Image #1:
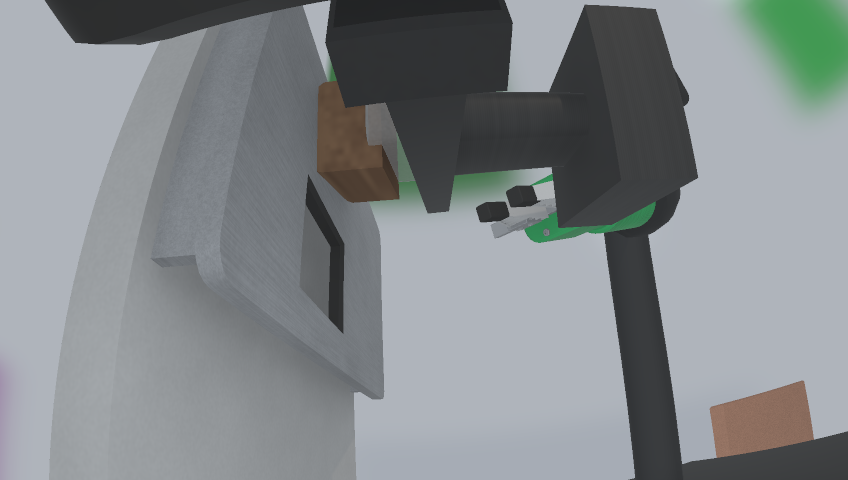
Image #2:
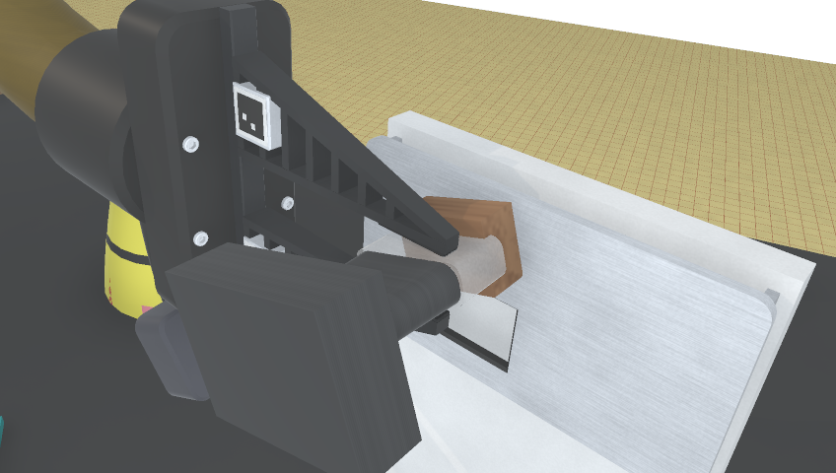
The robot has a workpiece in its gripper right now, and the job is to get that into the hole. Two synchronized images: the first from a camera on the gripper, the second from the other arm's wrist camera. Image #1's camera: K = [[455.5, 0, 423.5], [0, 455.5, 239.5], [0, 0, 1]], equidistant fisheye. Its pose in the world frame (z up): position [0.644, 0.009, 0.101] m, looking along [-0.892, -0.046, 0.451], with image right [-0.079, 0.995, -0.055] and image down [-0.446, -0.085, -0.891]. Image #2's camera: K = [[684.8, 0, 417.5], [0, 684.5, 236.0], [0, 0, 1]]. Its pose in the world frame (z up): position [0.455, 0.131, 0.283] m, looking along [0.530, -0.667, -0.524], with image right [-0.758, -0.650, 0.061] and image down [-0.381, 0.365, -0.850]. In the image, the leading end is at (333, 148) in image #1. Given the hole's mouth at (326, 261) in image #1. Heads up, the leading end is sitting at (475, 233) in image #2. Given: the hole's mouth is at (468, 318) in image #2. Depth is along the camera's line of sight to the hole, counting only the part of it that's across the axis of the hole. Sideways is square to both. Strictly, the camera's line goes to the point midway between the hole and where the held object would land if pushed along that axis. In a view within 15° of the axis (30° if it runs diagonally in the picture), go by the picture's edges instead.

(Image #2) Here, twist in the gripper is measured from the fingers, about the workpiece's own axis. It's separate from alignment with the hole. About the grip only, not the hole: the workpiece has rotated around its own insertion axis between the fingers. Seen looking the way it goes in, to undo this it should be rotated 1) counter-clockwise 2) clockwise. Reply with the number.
2

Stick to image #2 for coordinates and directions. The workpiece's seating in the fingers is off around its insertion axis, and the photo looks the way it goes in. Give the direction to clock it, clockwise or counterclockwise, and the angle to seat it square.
clockwise, 18°

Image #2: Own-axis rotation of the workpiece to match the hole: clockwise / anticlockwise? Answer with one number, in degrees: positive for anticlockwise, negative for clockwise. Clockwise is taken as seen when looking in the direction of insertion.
-18

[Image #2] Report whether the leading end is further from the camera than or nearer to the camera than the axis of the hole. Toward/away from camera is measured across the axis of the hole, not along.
nearer

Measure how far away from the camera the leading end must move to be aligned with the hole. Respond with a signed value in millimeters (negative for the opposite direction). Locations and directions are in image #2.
25
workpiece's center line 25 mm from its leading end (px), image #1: (426, 140)
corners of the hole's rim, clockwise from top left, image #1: (309, 179), (343, 245), (342, 329), (301, 283)
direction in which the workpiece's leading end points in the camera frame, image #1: [-1.00, 0.06, 0.06]
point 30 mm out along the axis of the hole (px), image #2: (408, 363)
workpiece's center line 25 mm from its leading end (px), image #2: (422, 267)
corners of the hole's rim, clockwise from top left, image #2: (433, 267), (515, 311), (505, 369), (428, 324)
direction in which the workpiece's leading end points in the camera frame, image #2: [0.65, -0.38, 0.65]
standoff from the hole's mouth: 1 mm
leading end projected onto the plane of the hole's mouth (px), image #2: (476, 232)
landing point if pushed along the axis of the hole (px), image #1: (331, 148)

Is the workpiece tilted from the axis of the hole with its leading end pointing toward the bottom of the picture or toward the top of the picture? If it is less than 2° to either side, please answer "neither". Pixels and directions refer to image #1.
neither

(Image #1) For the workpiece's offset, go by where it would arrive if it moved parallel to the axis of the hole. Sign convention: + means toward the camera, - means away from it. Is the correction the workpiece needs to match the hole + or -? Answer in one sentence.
The correction is +.

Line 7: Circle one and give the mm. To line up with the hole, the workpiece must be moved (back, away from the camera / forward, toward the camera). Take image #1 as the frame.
Forward, toward the camera, 17 mm
